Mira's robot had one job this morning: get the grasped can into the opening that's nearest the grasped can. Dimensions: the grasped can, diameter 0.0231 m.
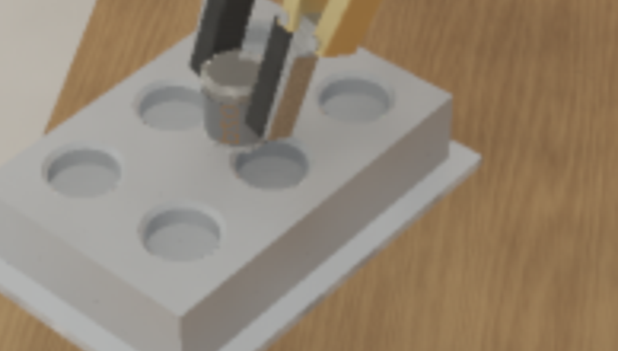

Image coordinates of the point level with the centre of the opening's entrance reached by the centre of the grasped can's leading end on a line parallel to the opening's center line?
(240, 166)
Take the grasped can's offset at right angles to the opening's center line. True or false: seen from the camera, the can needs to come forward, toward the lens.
False
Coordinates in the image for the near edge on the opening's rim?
(272, 185)
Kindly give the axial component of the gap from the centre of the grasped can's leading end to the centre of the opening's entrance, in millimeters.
14.2 mm
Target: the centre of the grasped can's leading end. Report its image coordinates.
(240, 132)
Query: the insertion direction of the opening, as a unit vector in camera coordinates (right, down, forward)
[0.03, 0.84, 0.55]
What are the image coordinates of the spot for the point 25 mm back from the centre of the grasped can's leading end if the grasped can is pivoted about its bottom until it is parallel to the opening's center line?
(240, 72)
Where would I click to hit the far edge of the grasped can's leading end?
(240, 113)
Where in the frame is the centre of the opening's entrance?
(271, 160)
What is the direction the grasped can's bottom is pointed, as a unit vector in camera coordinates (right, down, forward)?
[0.07, 0.84, 0.53]
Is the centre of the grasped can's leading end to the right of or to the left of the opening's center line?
left
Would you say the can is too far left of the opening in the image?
Yes
